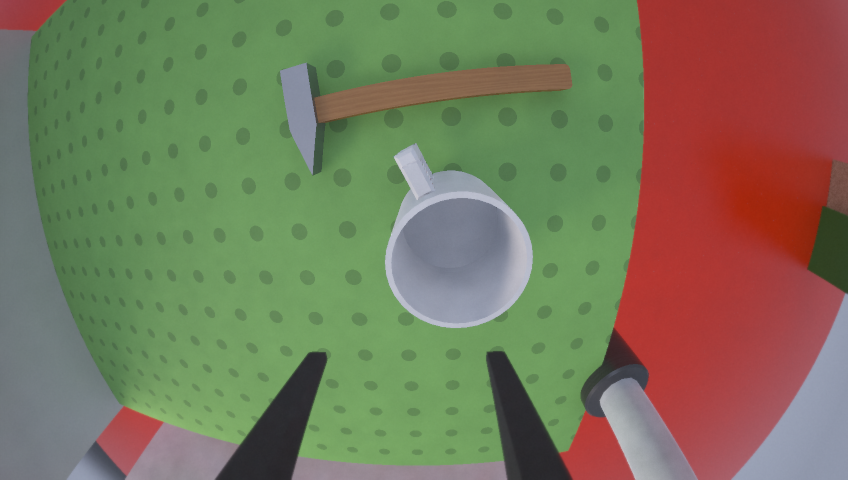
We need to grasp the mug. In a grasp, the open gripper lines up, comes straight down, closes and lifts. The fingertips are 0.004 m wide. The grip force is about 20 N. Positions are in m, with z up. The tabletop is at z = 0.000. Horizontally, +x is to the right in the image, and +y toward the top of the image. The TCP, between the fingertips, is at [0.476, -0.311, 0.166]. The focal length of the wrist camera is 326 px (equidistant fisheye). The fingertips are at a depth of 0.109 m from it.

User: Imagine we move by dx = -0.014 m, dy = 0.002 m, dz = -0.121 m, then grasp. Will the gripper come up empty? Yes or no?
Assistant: No

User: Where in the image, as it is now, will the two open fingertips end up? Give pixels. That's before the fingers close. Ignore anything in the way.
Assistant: [355, 239] and [437, 236]

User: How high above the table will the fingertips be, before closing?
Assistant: 0.045 m

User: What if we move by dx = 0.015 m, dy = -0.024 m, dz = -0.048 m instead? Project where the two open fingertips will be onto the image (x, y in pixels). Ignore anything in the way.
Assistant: [386, 333] and [496, 330]

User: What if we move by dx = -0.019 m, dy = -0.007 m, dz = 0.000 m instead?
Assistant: [283, 365] and [430, 371]

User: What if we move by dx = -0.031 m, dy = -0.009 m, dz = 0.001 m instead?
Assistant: [259, 367] and [399, 376]

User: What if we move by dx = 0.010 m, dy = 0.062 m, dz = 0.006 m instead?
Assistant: [327, 183] and [542, 178]

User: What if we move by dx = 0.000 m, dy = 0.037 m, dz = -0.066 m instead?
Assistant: [354, 210] and [470, 207]

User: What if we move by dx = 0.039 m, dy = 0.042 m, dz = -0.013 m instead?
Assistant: [436, 232] and [594, 229]

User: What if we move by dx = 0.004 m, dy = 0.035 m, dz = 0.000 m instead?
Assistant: [324, 269] and [509, 265]

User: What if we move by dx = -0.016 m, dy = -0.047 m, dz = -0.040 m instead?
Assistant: [330, 374] and [435, 376]
